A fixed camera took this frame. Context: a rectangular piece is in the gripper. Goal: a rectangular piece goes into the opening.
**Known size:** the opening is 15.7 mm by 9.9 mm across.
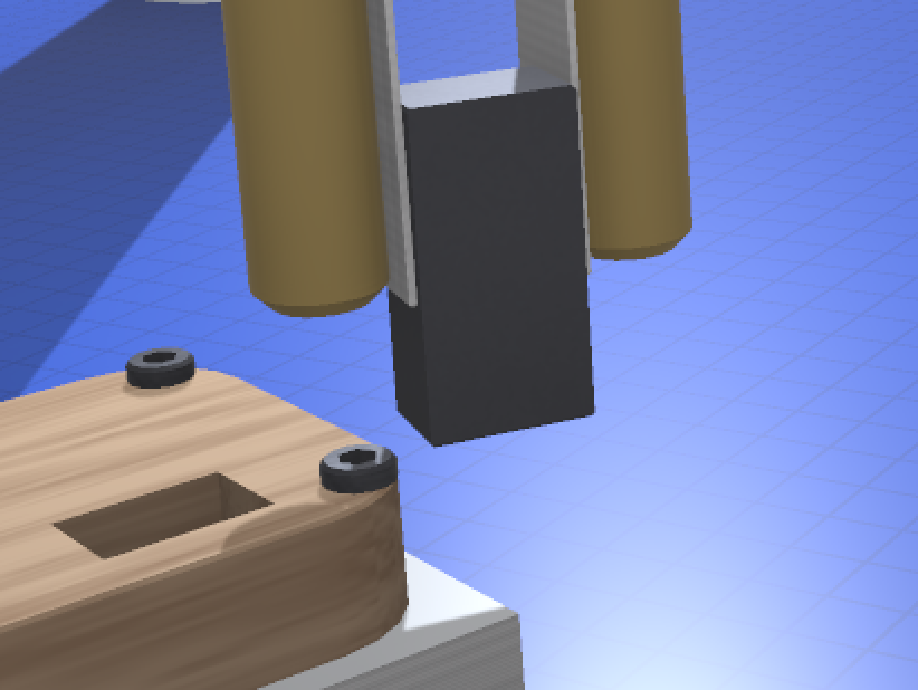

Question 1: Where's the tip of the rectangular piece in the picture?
x=495, y=415
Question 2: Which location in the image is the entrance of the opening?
x=163, y=514
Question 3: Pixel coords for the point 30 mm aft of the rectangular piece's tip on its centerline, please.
x=473, y=91
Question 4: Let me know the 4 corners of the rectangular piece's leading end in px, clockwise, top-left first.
x=397, y=414, x=554, y=383, x=595, y=416, x=431, y=449
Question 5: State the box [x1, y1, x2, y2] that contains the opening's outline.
[50, 471, 275, 560]
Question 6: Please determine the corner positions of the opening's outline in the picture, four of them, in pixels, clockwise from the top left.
x=50, y=524, x=217, y=471, x=275, y=504, x=103, y=560
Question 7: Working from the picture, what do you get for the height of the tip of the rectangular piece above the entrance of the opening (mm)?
0 mm
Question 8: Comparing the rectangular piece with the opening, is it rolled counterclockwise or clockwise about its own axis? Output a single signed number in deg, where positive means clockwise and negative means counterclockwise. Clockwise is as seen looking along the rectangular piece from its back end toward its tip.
14.6
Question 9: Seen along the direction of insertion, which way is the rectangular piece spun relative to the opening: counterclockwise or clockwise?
It's spun clockwise.
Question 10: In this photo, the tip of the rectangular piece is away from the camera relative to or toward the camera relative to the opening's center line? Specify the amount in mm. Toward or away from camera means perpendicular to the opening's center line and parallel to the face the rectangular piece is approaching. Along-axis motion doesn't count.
Away, 14 mm
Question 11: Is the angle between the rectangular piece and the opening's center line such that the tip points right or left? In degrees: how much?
Left, 0.4°
